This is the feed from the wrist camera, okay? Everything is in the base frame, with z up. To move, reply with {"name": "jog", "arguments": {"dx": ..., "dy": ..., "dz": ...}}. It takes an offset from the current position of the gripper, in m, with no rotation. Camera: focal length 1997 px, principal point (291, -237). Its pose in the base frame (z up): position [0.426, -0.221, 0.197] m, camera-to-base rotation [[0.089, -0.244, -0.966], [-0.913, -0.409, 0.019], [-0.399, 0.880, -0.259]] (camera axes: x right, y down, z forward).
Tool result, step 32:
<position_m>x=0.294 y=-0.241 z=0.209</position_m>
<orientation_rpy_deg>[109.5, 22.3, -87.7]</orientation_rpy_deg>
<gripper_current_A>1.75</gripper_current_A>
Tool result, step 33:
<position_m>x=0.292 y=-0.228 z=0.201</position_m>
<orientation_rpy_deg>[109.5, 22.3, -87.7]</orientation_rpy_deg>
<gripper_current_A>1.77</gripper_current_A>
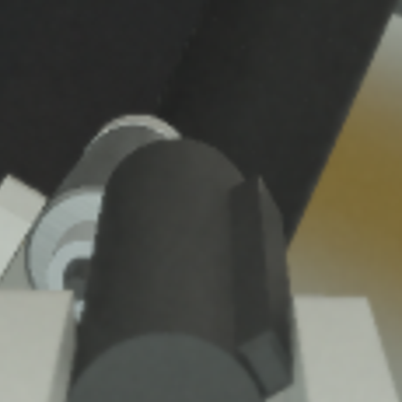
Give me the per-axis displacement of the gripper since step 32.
x=-0.002 y=0.013 z=-0.008
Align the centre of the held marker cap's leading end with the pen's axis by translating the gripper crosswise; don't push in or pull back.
{"name": "jog", "arguments": {"dx": -0.002, "dy": 0.005, "dz": 0.012}}
